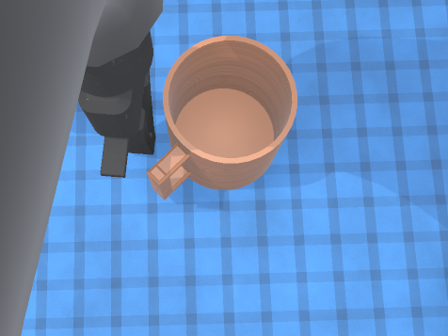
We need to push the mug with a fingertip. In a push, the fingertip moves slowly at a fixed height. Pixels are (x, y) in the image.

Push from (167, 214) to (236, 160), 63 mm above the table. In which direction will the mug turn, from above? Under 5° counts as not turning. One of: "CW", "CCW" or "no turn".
CCW
